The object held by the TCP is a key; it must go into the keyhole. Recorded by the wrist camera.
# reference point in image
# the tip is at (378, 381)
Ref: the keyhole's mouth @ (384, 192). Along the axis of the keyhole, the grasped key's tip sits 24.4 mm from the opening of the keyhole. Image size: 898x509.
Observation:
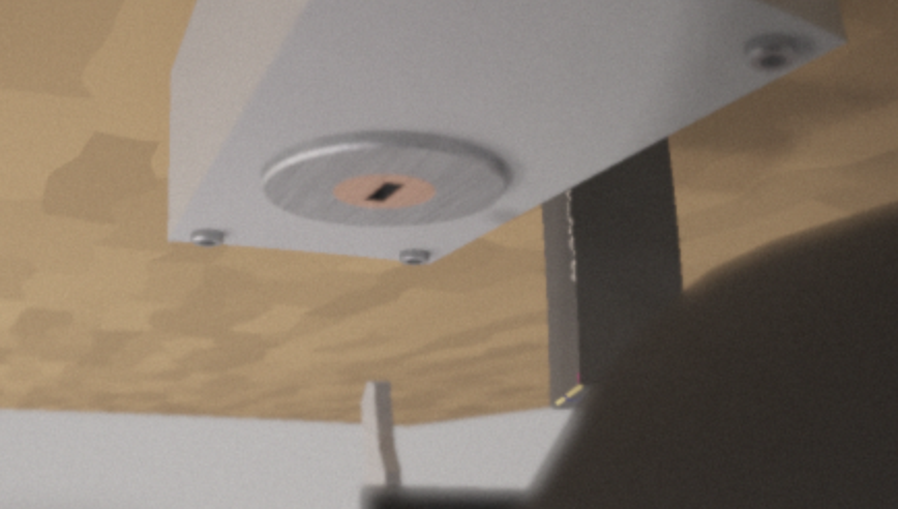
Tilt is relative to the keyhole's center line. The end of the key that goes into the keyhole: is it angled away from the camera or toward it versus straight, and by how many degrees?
Toward the camera, 13.8°

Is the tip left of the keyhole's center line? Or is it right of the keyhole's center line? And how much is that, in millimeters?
left, 1.1 mm

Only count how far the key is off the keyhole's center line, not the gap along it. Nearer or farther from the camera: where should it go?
nearer
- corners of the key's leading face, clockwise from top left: (367, 381), (384, 380), (390, 381), (373, 383)
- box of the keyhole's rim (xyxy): [363, 181, 406, 202]
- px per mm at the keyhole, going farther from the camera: 2.5
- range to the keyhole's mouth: 11.8 cm
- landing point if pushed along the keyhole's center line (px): (375, 198)
